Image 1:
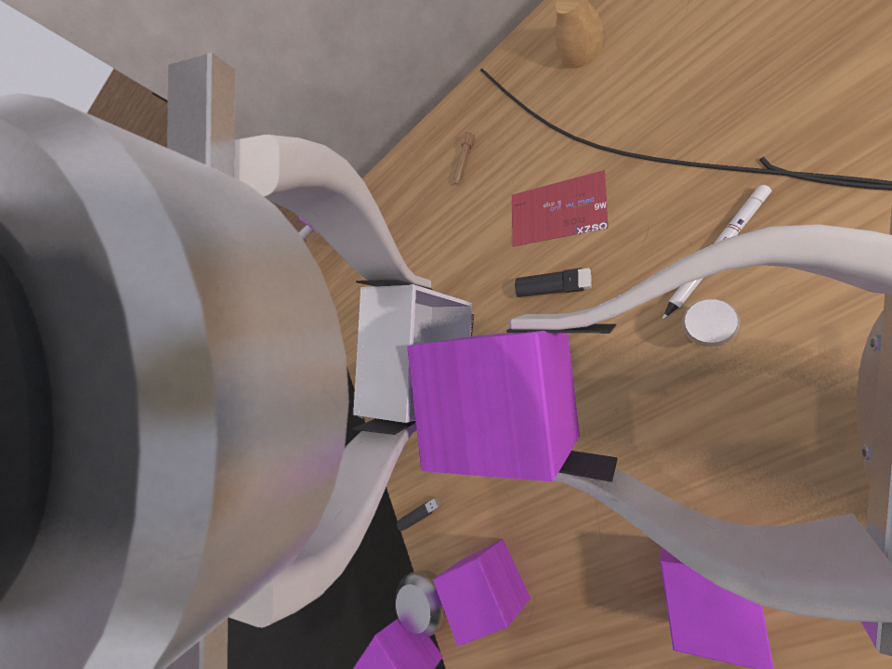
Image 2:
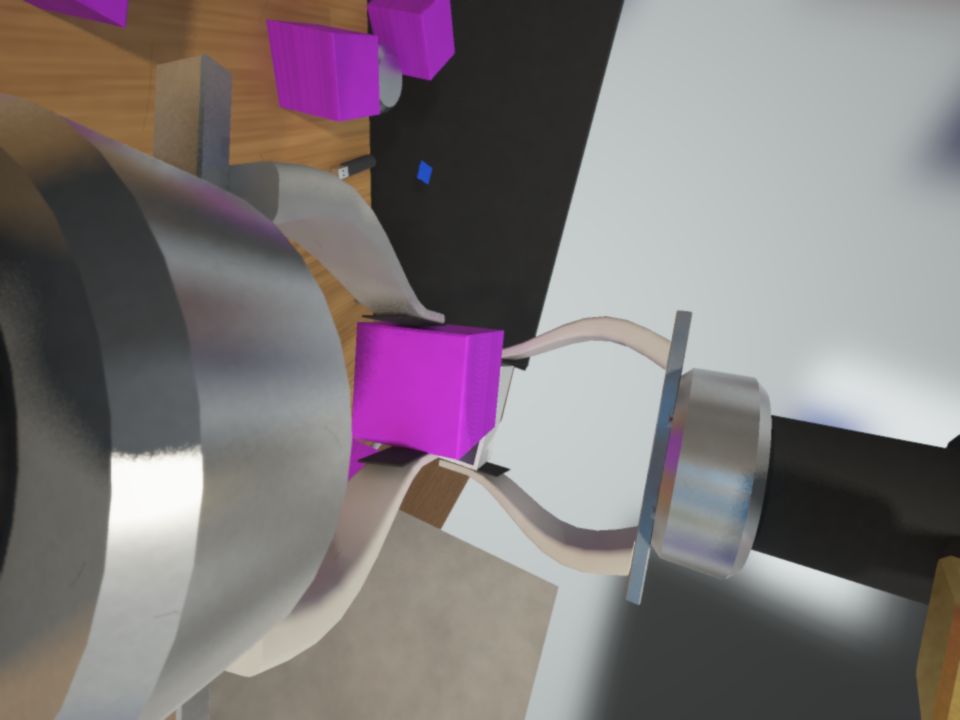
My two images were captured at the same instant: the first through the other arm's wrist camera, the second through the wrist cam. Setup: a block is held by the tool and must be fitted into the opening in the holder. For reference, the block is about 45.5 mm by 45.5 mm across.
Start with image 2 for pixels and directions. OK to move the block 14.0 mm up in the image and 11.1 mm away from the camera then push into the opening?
Not yet. That move goes the wrong way. Swing the block's rear end 6 deg up in the image and 3 deg towards the camera, pivoting on its leading end. Turn it 7 deg clockwise, as seen from its rear end. Shift the block 14.0 mm down in the image and 11.1 mm away from the camera. Then slide it straight in.
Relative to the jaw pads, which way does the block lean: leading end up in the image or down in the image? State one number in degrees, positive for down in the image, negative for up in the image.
-6
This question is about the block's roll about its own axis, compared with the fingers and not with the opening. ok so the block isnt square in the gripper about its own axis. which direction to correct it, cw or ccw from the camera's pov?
ccw
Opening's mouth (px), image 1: (444, 354)
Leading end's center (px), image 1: (443, 395)
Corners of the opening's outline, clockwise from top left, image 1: (416, 289), (470, 306), (466, 404), (409, 417)
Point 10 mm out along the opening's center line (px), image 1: (465, 354)
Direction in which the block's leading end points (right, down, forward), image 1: [-0.88, 0.11, 0.46]
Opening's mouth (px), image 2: (440, 404)
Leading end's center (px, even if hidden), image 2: (454, 372)
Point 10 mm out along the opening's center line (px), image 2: (432, 406)
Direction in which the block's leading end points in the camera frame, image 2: [0.30, -0.09, 0.95]
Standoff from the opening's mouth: 2.8 mm
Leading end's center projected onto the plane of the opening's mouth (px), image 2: (456, 372)
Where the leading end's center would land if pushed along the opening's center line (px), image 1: (437, 395)
